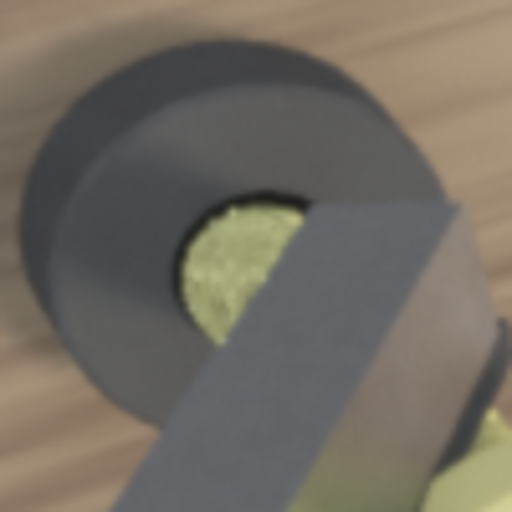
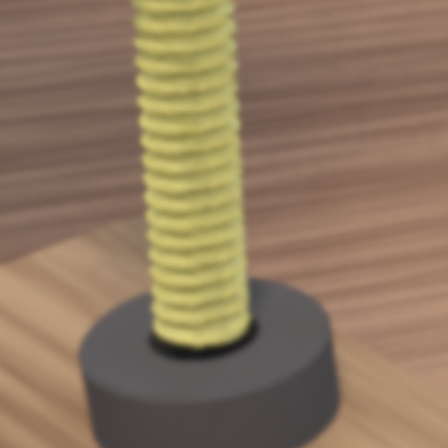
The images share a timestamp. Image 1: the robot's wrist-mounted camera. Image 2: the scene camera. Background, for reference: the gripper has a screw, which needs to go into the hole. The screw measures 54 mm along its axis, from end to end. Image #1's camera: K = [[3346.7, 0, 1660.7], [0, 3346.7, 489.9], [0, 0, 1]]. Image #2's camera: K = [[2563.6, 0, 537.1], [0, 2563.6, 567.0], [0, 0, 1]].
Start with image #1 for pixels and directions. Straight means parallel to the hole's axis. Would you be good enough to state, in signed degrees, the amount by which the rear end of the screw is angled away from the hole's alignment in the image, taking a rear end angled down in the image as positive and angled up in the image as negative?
-6°

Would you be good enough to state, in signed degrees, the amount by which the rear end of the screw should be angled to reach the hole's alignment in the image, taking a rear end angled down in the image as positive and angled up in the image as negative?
+6°
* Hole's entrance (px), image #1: (262, 270)
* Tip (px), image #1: (258, 274)
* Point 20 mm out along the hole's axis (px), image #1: (373, 421)
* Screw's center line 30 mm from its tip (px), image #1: (420, 457)
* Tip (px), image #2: (201, 327)
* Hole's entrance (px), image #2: (204, 334)
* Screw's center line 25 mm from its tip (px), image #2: (185, 35)
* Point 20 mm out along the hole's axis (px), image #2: (168, 110)
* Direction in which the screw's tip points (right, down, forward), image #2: [-0.02, 0.86, 0.51]
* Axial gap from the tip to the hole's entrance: 0.05 cm
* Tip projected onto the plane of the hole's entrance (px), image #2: (202, 332)
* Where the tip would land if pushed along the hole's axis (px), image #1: (255, 271)
